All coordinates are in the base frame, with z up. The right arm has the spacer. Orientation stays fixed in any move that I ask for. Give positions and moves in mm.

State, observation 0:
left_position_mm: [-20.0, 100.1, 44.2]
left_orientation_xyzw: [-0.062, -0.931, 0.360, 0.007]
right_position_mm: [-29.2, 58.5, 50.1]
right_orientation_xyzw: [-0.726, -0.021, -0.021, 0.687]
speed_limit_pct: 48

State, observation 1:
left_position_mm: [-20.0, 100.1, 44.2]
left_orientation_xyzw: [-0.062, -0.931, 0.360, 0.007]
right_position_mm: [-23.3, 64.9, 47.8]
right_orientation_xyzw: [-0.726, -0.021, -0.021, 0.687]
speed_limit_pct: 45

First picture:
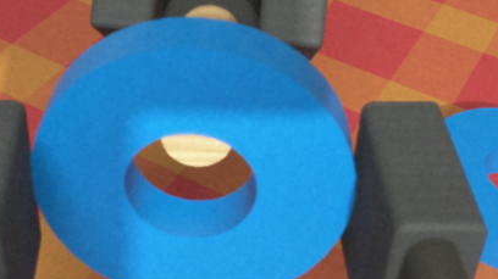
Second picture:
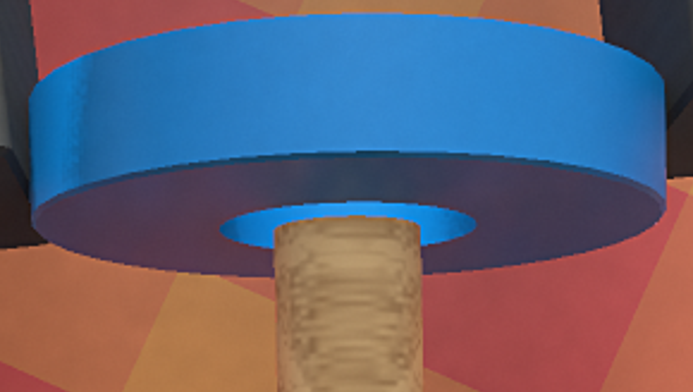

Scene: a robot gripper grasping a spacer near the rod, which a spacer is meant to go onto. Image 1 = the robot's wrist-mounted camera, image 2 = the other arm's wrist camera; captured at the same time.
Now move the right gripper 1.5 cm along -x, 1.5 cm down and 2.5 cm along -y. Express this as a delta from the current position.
[-15.0, -25.0, -15.0]
